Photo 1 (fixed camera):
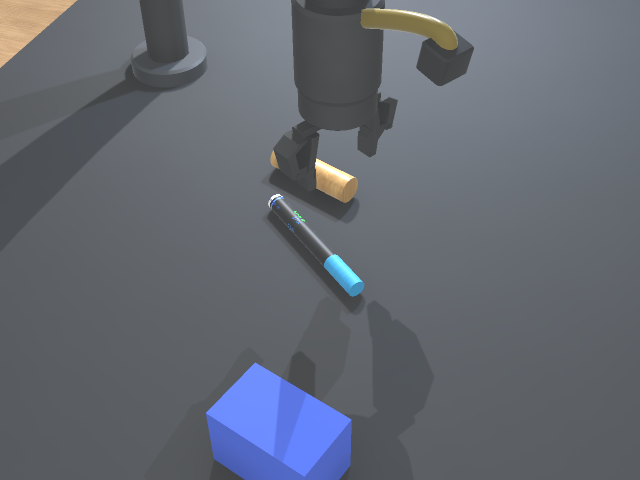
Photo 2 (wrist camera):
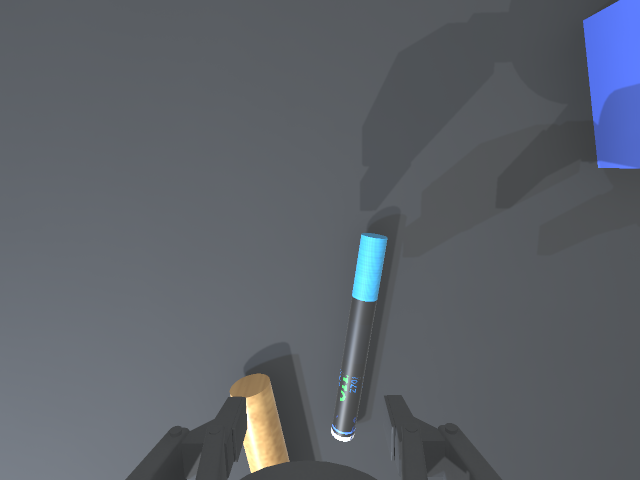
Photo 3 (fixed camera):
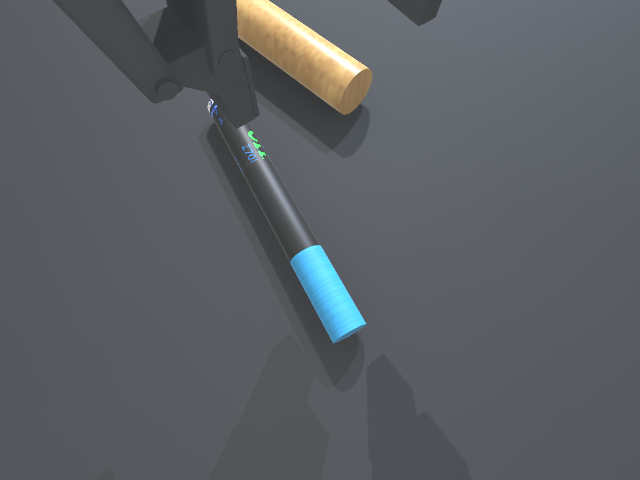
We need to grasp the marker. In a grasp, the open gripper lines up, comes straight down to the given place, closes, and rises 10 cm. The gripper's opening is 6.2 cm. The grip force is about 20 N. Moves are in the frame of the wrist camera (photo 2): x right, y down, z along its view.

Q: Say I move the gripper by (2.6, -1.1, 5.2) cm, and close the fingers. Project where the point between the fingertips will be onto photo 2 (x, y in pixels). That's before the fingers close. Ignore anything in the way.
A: (359, 352)

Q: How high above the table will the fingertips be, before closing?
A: 3.1 cm

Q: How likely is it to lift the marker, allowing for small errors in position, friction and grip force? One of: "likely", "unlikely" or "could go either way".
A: unlikely

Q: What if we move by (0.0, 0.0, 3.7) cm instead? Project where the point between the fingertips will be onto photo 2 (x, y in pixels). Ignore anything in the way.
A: (315, 380)

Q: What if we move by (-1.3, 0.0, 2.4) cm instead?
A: (291, 389)
